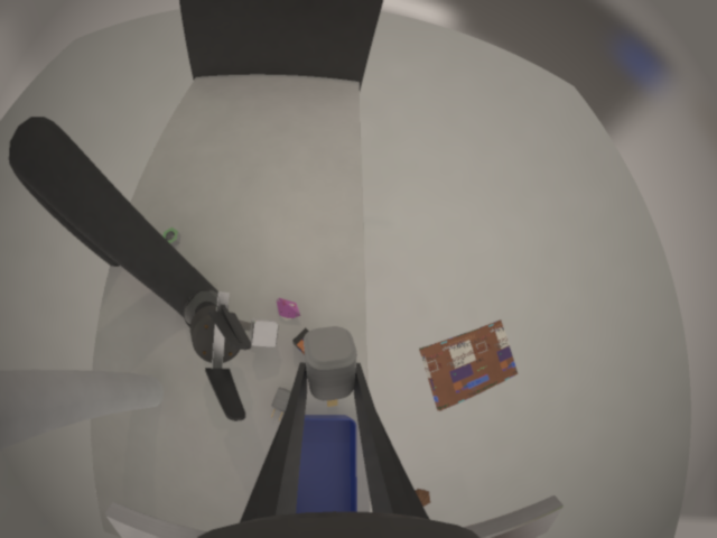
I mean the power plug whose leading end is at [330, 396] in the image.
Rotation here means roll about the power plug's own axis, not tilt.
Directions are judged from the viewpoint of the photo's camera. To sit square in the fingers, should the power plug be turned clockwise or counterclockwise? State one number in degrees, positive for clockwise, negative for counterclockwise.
10
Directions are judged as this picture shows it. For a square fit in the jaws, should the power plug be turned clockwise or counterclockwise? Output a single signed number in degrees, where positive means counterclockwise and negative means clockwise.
-10
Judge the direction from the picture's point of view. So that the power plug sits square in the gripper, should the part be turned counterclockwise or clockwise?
Clockwise
